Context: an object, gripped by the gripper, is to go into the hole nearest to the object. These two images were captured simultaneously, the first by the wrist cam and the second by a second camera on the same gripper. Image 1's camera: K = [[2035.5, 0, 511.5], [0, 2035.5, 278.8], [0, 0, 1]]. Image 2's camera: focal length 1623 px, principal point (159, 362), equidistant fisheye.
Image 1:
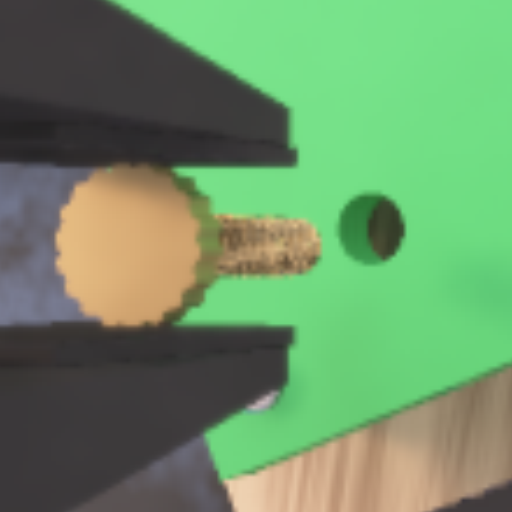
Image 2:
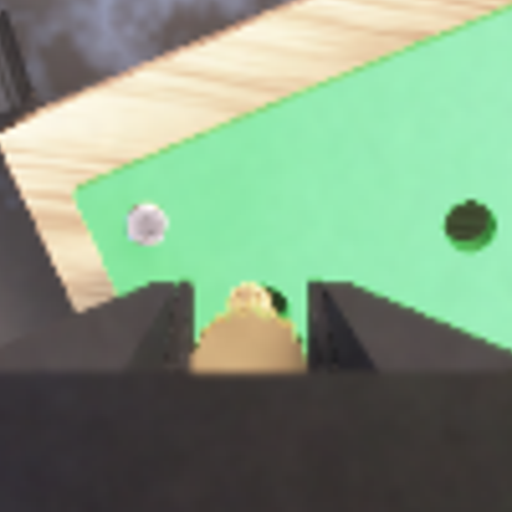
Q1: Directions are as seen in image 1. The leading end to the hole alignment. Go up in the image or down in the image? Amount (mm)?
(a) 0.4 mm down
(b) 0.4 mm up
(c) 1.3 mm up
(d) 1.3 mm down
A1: c

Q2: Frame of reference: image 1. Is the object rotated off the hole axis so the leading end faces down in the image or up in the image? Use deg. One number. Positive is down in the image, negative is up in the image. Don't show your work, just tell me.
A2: 0

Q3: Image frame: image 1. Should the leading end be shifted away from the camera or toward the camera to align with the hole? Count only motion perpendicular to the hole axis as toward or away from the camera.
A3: Toward
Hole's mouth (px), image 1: (370, 228)
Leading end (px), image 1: (296, 246)
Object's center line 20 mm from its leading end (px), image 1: (144, 245)
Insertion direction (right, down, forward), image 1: [0.34, -0.01, 0.94]
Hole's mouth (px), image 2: (263, 311)
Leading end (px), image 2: (249, 303)
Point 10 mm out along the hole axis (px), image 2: (263, 338)
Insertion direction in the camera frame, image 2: [0.05, -0.28, 0.96]
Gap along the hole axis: 6.8 mm
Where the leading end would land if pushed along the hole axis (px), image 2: (249, 286)
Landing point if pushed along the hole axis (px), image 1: (339, 247)

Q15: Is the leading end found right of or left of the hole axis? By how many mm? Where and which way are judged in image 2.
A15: Left, 1.3 mm

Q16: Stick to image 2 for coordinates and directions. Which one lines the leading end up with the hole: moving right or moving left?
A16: Right
